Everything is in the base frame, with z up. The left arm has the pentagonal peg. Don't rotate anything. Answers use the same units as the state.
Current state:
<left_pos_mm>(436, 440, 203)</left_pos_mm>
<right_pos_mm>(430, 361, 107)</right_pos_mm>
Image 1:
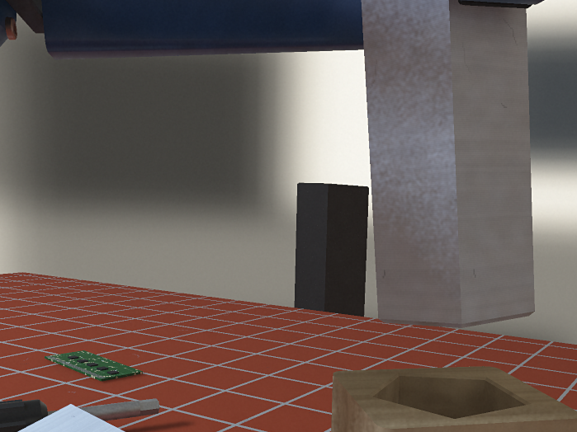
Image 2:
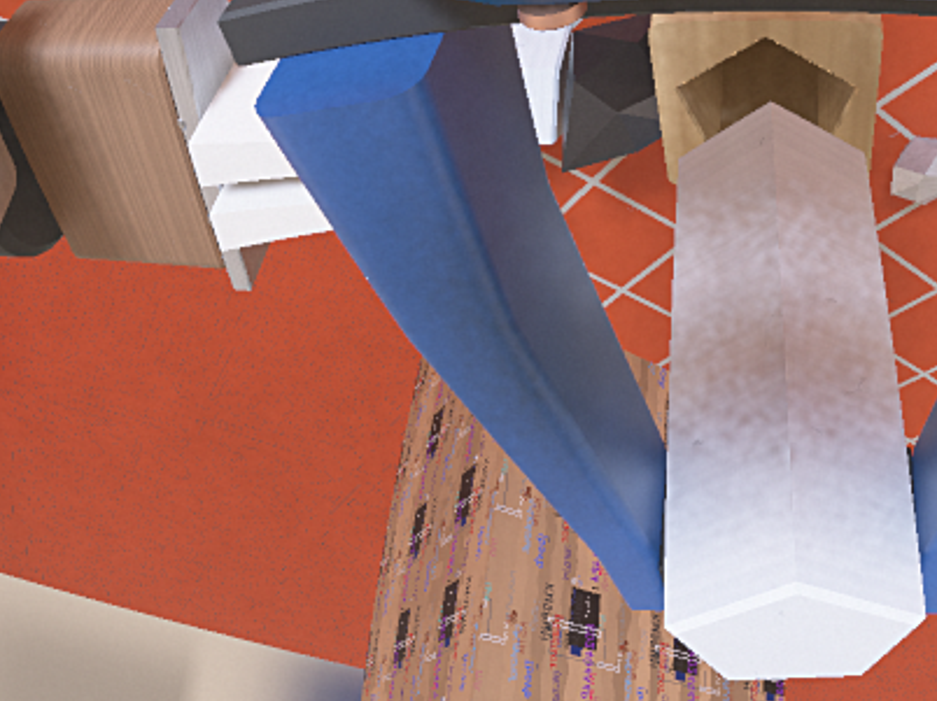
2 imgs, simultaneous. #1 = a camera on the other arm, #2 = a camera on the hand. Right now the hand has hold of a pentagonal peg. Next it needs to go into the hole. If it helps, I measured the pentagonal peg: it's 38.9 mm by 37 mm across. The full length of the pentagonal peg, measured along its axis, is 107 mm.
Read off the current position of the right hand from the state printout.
(430, 361, 107)
